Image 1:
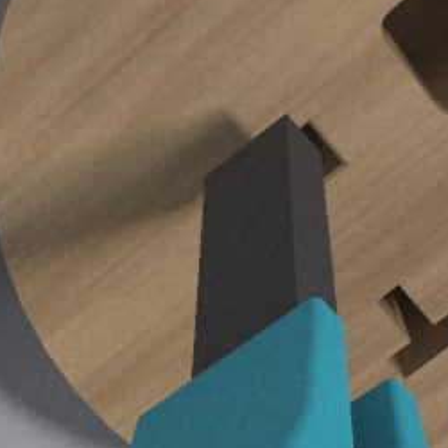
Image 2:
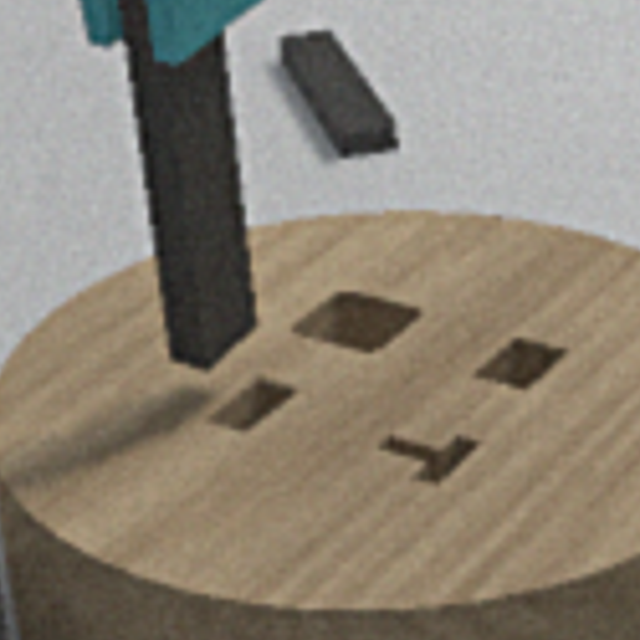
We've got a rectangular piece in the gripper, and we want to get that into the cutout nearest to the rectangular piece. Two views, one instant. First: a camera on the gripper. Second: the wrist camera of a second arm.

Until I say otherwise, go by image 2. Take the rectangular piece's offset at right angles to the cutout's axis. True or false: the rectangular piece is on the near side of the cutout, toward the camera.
False
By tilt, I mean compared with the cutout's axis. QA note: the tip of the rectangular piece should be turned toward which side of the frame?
Left
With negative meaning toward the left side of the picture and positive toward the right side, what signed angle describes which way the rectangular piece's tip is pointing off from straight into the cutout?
+2°
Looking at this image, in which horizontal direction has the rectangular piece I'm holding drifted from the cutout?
To the left.
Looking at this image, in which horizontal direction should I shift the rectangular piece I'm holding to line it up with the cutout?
To the right.
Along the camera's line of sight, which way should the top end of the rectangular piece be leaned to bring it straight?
Away from the camera
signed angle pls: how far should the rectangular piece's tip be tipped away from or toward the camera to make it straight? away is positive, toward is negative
-6°
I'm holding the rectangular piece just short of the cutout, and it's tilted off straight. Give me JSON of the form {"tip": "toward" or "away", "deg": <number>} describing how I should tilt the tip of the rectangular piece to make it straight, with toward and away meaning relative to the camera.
{"tip": "toward", "deg": 6}
